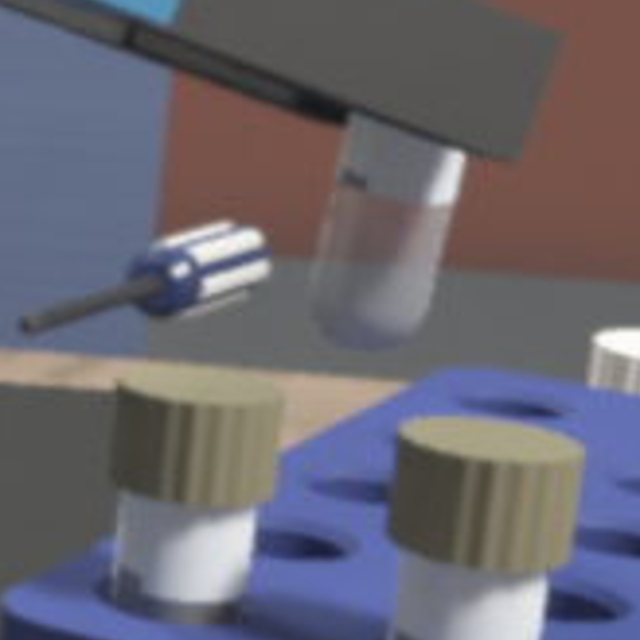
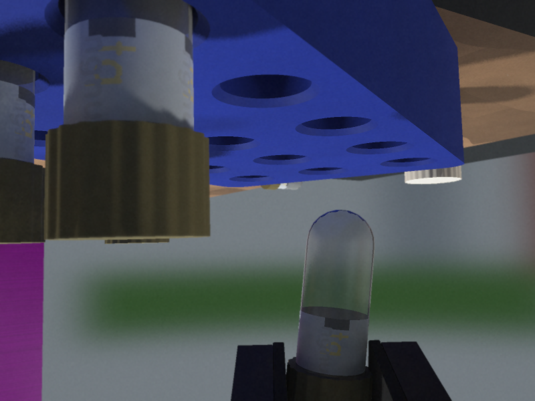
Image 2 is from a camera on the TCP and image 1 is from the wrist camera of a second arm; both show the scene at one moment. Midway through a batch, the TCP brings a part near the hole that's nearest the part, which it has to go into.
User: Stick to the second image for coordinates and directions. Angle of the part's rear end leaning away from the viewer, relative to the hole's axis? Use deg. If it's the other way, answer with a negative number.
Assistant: +1
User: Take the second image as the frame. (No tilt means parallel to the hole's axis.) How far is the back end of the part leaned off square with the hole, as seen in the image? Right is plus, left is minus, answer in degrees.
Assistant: -7°
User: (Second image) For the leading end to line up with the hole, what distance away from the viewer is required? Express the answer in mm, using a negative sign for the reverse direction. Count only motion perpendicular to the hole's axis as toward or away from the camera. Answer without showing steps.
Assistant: +5
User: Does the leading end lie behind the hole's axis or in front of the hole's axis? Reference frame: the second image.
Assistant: In front
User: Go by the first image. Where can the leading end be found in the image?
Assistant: [356, 347]
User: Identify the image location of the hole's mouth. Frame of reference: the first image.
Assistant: [369, 485]
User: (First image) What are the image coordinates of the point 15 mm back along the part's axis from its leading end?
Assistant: [381, 240]
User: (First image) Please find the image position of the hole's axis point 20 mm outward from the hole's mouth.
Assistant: [387, 344]
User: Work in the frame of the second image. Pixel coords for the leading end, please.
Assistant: [343, 210]
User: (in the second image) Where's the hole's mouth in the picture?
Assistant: [336, 127]
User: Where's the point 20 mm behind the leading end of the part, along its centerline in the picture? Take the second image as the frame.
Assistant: [335, 302]
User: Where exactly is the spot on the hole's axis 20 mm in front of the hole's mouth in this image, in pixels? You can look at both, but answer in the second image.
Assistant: [339, 212]
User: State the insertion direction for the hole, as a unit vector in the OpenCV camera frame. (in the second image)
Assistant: [-0.02, -1.00, 0.09]
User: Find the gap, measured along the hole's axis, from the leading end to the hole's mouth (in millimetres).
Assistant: 20
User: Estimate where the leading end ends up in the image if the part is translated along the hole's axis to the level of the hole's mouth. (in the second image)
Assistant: [339, 121]
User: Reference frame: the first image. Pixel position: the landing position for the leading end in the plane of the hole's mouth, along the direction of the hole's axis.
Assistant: [338, 488]
